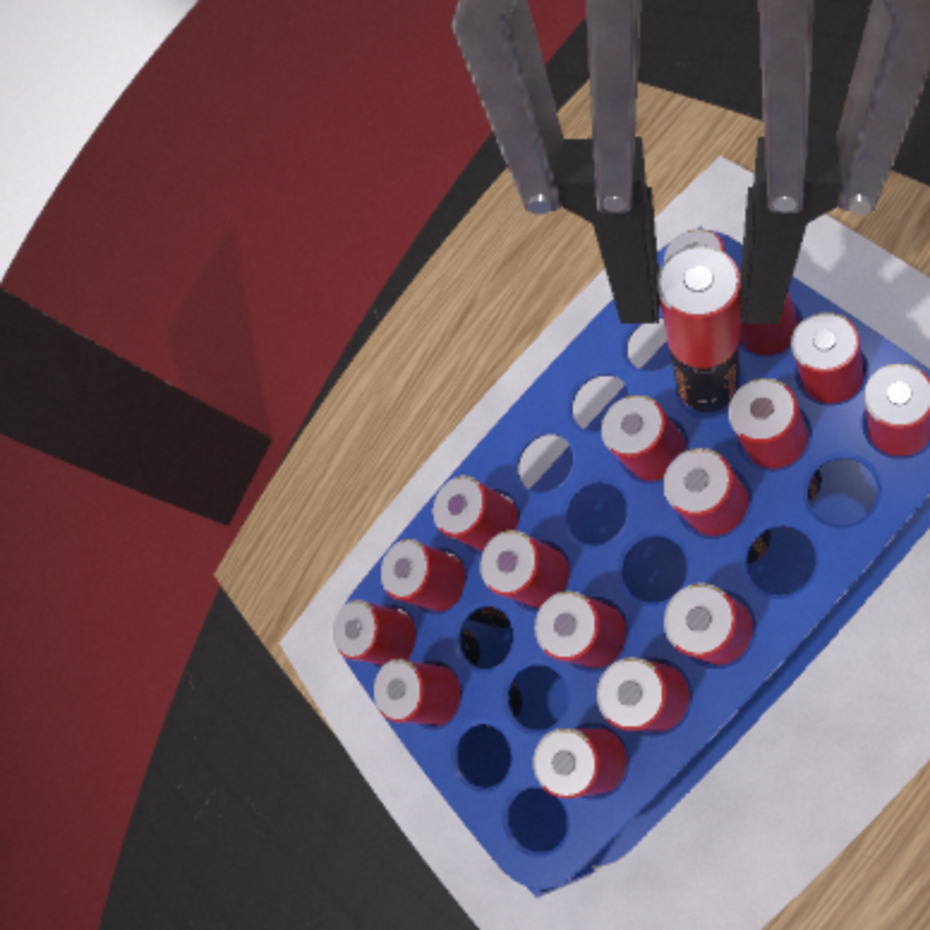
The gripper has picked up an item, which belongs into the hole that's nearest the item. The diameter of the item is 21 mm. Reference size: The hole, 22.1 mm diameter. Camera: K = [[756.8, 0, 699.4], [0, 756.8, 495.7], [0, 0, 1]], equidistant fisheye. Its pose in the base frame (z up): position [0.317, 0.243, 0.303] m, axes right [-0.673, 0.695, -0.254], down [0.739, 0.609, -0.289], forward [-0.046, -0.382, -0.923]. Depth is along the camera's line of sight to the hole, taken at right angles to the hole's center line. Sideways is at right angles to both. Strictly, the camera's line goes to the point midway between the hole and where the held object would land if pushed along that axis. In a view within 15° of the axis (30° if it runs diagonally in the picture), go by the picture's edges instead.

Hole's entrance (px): x=711, y=385
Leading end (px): x=707, y=383
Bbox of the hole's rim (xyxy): [680, 357, 742, 415]
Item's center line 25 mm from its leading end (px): x=705, y=352
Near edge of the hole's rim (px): x=725, y=410
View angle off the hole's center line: 29°
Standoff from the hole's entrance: 0.0050 m
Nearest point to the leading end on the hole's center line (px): x=707, y=379
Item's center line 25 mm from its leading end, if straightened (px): x=687, y=348
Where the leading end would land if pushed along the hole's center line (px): x=711, y=389
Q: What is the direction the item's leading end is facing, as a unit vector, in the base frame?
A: [0.09, -0.21, -0.97]
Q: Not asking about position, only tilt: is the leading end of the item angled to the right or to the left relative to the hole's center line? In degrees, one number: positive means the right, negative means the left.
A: -9
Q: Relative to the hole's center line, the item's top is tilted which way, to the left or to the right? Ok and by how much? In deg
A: Right, 9°
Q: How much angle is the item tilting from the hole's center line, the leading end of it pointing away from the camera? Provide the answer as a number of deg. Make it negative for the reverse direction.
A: 9
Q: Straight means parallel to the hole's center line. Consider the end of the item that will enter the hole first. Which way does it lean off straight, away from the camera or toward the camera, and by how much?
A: Away from the camera, 9°
